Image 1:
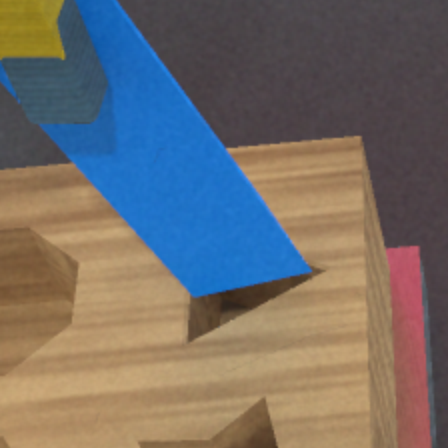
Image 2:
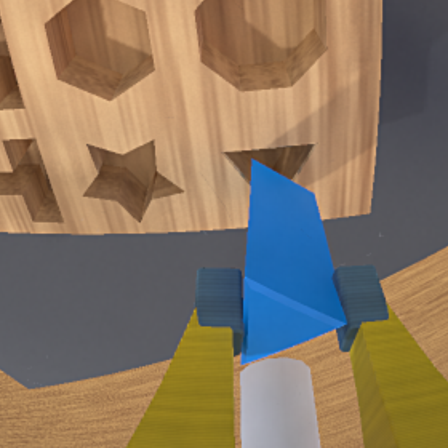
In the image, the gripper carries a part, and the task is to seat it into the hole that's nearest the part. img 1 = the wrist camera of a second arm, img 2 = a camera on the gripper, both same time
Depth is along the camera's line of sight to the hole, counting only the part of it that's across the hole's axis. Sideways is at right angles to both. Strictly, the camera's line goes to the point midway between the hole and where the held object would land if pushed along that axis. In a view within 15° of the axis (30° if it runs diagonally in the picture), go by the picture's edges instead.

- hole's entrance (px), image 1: [235, 277]
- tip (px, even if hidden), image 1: [258, 258]
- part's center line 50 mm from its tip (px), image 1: [114, 76]
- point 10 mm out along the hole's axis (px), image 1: [222, 242]
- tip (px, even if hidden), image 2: [272, 191]
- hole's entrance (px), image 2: [271, 170]
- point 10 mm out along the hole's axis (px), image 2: [273, 187]
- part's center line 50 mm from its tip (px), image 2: [275, 267]
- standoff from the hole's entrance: 4.9 mm
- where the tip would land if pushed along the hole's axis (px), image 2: [271, 183]
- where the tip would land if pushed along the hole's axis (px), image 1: [263, 275]
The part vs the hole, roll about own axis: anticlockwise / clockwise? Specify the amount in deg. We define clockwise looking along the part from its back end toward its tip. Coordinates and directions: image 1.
clockwise, 35 degrees
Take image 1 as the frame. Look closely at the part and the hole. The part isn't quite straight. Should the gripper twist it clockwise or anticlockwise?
anticlockwise
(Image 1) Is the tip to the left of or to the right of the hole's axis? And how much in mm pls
right, 5.6 mm
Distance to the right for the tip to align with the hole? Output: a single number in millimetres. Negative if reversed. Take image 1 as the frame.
-5.6
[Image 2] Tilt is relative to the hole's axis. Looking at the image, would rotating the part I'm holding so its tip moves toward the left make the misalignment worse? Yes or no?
No
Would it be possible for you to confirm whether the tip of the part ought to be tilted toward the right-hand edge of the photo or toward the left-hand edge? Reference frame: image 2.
It ought to be tilted toward the left-hand edge.
